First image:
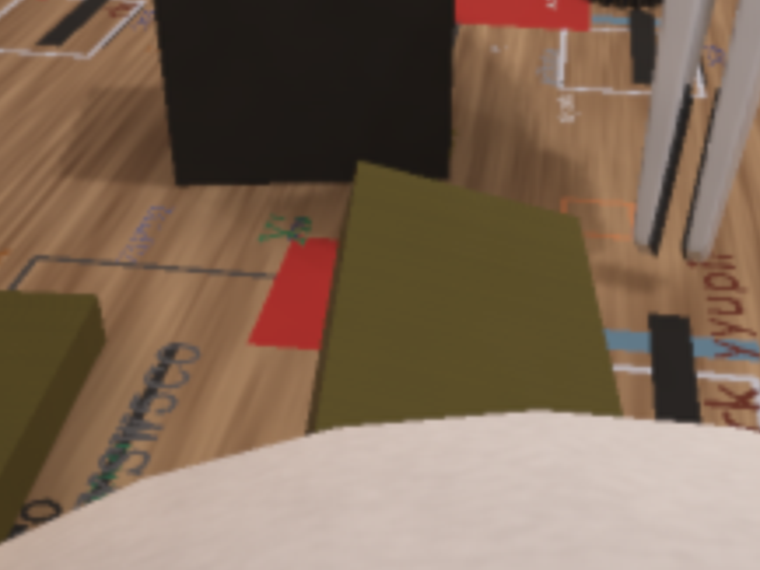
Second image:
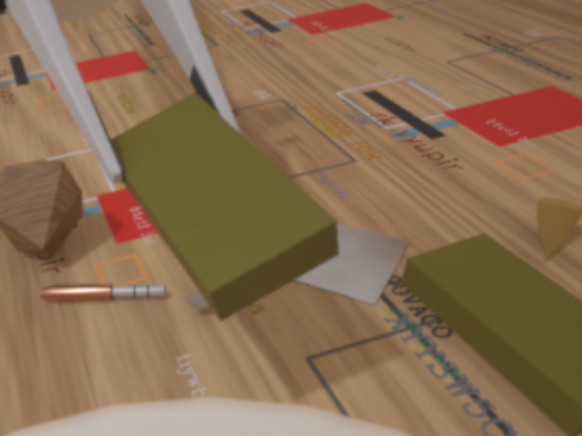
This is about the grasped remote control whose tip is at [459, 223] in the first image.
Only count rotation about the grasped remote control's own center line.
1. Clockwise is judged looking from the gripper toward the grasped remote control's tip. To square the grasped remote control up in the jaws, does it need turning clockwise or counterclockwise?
counterclockwise
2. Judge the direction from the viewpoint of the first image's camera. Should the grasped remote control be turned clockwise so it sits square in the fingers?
no
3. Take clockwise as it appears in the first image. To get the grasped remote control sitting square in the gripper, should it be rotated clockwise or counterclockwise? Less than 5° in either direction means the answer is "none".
counterclockwise
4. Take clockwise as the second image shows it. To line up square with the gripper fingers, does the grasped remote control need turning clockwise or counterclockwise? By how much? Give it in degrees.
16° clockwise
